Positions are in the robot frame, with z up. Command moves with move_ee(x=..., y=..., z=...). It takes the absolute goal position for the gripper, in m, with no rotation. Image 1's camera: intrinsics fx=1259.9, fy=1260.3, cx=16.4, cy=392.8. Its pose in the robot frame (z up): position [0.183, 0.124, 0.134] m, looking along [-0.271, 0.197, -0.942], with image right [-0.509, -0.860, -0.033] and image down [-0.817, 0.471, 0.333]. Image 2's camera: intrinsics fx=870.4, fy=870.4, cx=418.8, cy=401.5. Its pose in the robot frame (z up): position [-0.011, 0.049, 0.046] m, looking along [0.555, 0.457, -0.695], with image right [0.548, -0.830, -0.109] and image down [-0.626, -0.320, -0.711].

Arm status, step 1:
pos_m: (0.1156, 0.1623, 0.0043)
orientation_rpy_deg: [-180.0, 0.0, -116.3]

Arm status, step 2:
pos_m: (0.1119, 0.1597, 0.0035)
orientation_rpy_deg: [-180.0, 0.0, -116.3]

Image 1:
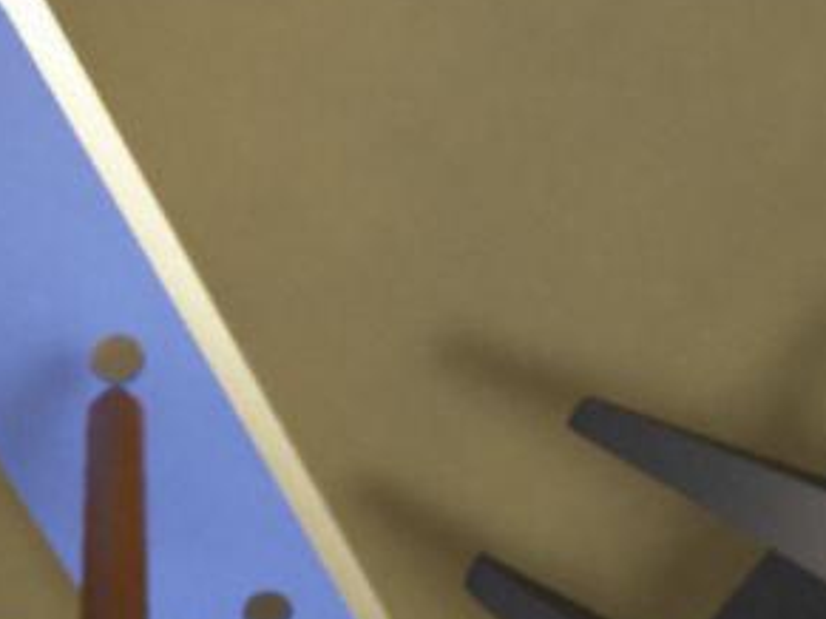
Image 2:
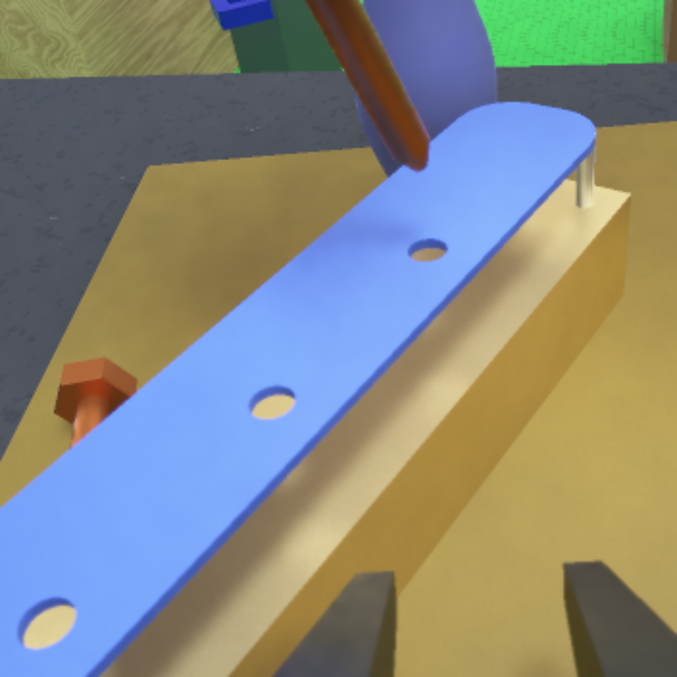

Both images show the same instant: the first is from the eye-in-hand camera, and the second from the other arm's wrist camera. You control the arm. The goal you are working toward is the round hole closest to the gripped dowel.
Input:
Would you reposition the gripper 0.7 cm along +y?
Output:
move_ee(x=0.1119, y=0.1667, z=0.0035)
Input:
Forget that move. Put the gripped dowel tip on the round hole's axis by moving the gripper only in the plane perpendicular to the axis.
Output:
move_ee(x=0.1102, y=0.1594, z=0.0035)
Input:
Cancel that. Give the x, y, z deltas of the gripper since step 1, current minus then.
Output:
(-0.0037, -0.0026, -0.0008)
